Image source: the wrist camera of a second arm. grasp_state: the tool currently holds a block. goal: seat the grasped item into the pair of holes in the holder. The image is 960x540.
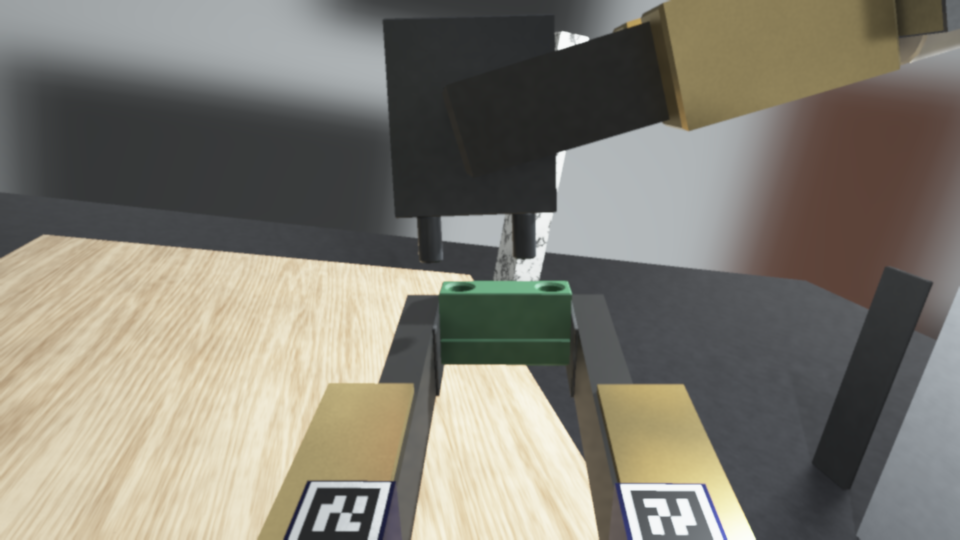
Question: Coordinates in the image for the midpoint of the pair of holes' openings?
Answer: [505, 286]
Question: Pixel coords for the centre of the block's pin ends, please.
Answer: [478, 259]
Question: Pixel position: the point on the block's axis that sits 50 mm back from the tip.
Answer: [471, 83]
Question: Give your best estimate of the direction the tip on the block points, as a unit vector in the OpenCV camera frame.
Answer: [0.03, 0.98, 0.18]
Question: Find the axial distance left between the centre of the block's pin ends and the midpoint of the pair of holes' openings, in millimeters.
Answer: 10.0 mm
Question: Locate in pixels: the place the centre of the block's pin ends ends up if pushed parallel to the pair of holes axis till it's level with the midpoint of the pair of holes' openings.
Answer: [478, 291]
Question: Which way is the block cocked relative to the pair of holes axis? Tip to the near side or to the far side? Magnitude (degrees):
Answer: near side, 7°
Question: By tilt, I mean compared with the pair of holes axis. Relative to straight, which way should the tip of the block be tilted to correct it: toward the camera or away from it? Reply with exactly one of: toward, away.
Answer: away
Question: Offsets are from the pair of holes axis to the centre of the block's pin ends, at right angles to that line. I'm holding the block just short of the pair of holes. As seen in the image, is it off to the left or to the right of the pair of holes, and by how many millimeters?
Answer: To the left, 8.1 mm
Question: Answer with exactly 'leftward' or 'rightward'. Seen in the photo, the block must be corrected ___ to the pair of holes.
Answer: rightward
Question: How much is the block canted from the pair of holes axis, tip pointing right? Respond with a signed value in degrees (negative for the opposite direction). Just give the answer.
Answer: 2
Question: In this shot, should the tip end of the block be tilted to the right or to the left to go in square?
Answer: It should be tilted to the left.
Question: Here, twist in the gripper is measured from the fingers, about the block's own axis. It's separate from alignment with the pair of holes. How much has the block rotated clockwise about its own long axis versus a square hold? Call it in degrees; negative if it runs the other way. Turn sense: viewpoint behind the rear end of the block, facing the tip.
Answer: -3
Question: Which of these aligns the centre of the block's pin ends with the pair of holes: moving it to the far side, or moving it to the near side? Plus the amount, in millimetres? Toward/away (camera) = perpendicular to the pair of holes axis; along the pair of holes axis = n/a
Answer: far side, 4.5 mm
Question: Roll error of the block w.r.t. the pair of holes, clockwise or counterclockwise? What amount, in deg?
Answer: counterclockwise, 3°
